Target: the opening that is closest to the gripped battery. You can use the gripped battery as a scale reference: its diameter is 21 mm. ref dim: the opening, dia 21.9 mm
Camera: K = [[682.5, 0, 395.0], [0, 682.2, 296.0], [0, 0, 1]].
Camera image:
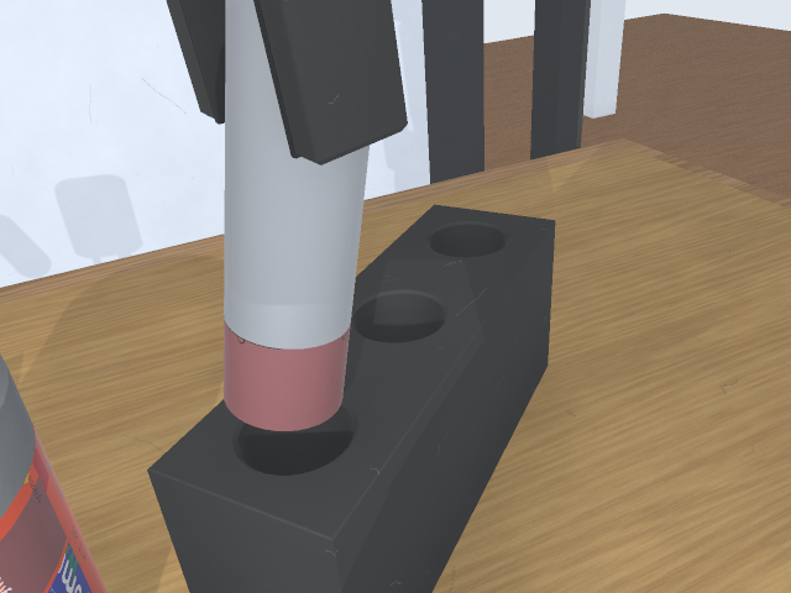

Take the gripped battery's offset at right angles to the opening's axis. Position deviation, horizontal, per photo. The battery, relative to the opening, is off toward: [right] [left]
Left
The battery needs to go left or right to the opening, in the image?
Right
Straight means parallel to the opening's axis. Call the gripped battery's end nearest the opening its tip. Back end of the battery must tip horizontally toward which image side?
Left
